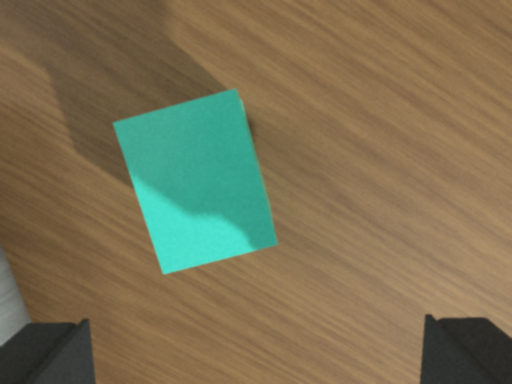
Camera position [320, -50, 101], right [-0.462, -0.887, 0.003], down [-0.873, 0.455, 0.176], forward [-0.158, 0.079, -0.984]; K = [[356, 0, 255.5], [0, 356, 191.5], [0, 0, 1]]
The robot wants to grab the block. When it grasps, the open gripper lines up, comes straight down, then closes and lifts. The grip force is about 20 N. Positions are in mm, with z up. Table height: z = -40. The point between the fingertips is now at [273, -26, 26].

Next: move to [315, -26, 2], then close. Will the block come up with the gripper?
Yes

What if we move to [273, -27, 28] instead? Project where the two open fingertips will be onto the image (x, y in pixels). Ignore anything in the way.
[92, 362] and [429, 358]

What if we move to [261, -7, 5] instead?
[93, 372] and [345, 369]

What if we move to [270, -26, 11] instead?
[124, 333] and [399, 330]
